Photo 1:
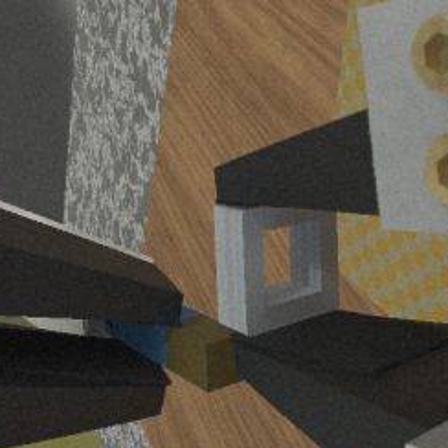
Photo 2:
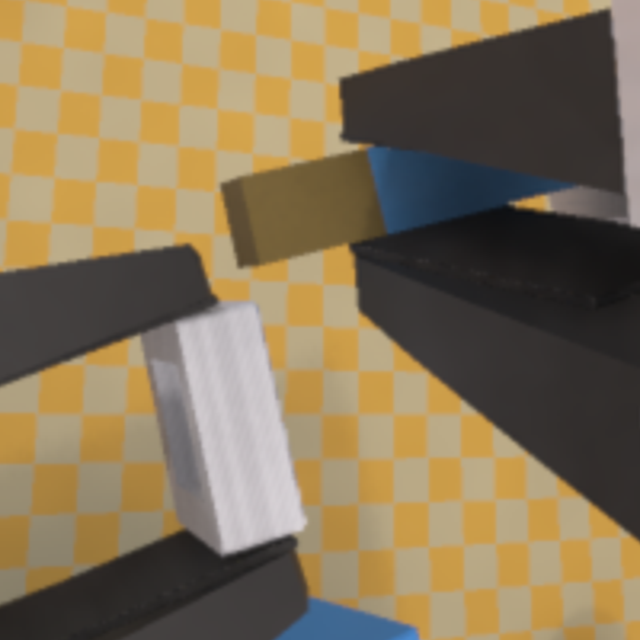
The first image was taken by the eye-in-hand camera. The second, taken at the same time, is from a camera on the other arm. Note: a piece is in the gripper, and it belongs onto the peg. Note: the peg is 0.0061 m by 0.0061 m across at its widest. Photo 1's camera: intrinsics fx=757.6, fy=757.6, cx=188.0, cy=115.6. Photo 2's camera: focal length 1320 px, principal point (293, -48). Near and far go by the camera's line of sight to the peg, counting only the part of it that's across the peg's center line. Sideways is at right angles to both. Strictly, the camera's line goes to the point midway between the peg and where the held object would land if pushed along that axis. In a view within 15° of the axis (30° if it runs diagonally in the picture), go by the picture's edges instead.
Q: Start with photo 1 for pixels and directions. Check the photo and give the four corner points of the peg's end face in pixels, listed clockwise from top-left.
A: (205, 344), (244, 332), (246, 379), (208, 393)
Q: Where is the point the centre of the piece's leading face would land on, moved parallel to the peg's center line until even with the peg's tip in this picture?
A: (261, 252)
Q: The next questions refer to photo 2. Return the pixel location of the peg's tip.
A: (238, 223)
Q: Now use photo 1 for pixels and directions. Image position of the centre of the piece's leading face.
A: (262, 253)
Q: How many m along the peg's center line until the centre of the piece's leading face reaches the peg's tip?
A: 0.0002 m
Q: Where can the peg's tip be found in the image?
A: (226, 362)
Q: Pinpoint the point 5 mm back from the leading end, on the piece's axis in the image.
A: (288, 260)
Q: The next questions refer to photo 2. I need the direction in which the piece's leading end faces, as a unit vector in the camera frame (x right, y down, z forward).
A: [0.93, -0.16, 0.33]
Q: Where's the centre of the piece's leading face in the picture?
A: (254, 404)
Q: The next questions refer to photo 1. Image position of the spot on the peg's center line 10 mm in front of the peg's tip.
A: (279, 389)
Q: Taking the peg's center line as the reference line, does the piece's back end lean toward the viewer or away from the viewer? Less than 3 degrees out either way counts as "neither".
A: neither
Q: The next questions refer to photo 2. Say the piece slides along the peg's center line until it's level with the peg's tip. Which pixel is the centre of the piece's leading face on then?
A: (256, 404)
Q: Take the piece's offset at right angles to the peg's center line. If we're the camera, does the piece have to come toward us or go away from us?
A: toward us
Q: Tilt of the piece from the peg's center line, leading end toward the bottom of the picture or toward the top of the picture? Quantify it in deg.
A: 0 degrees
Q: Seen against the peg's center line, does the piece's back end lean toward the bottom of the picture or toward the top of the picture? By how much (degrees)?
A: 0 degrees
